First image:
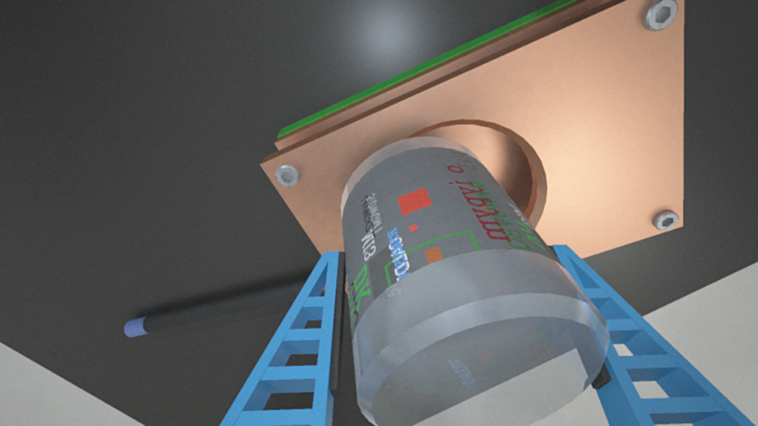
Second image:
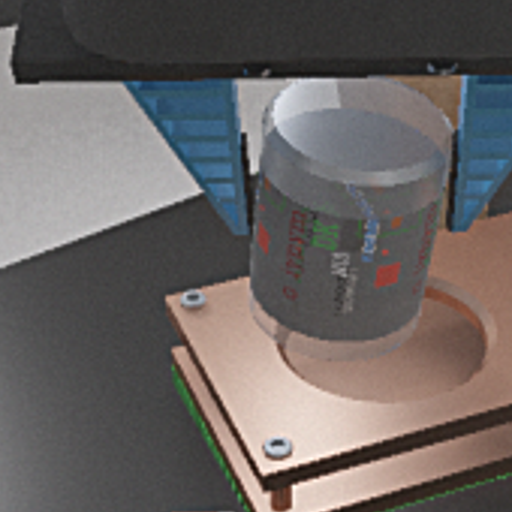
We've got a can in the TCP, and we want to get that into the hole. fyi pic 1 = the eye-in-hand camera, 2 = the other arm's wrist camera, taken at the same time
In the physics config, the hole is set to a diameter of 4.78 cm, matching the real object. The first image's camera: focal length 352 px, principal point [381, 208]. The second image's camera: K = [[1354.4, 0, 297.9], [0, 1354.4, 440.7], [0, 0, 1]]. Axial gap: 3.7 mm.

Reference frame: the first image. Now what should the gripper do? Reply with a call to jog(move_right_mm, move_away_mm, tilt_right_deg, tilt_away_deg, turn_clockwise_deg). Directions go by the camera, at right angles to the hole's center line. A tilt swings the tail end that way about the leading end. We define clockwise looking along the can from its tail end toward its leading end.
jog(10.3, 7.9, -5, -7, 0)
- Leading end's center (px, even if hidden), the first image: [414, 202]
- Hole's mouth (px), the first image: [455, 207]
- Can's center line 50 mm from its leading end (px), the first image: [484, 381]
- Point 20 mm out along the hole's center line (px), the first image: [472, 250]
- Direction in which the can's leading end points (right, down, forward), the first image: [-0.14, -0.58, 0.80]
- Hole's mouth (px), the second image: [385, 332]
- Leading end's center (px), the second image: [333, 308]
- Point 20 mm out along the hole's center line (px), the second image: [386, 260]
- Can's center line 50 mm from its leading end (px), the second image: [359, 126]
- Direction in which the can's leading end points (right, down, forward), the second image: [-0.09, 0.69, 0.72]
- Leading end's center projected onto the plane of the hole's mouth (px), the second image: [333, 321]
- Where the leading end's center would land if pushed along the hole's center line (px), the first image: [413, 195]

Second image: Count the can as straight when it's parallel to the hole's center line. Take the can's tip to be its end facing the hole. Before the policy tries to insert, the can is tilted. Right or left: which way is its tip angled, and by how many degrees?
Left, 7.1 degrees

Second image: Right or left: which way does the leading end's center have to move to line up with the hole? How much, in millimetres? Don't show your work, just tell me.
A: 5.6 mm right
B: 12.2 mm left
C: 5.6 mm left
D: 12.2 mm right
D
